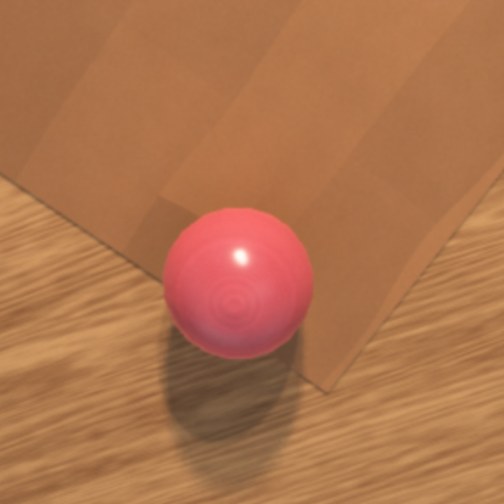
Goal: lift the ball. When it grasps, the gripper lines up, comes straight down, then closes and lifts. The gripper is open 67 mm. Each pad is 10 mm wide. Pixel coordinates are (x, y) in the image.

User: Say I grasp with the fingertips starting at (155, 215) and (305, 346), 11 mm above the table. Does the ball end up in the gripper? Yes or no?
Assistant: Yes
